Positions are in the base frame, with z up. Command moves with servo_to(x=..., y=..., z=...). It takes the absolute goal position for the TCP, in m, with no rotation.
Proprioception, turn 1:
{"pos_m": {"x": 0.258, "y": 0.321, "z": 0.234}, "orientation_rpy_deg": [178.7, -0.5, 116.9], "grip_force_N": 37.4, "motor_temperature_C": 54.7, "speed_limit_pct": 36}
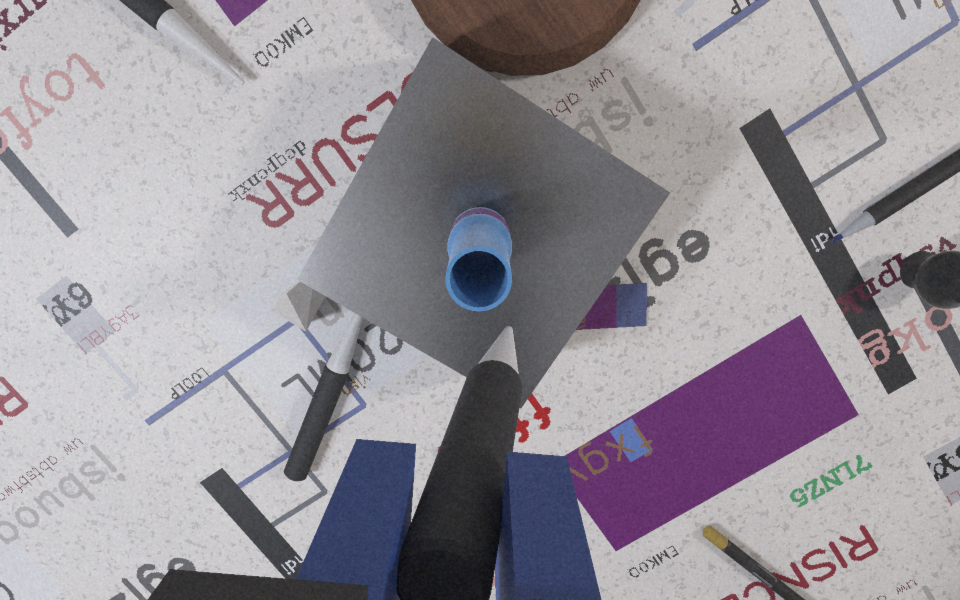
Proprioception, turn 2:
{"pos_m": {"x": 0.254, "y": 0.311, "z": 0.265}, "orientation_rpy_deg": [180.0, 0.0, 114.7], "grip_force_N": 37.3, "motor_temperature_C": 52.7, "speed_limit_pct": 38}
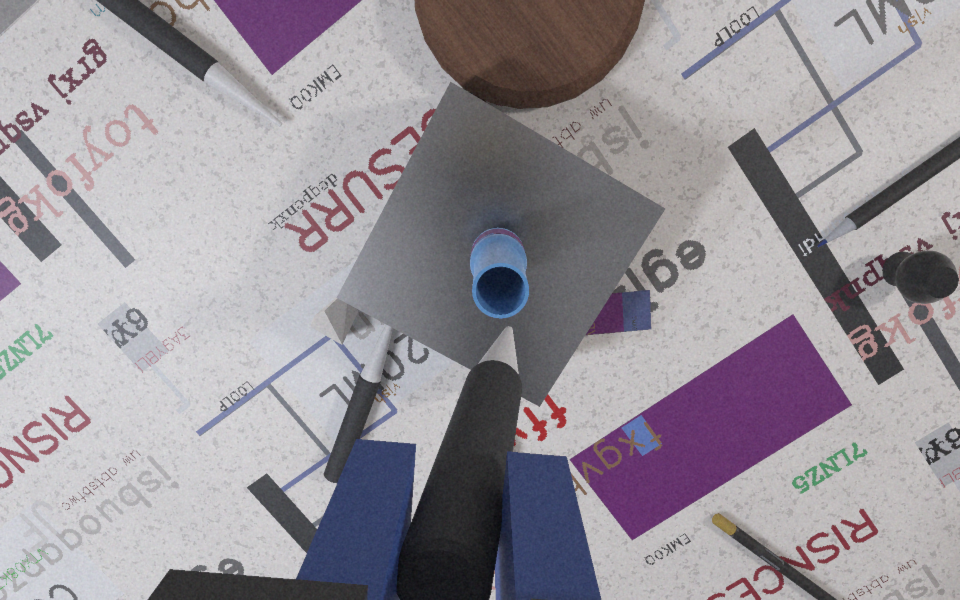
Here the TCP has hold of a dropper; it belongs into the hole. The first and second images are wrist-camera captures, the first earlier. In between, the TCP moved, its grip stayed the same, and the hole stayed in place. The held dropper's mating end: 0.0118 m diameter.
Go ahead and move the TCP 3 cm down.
servo_to(x=0.254, y=0.311, z=0.235)
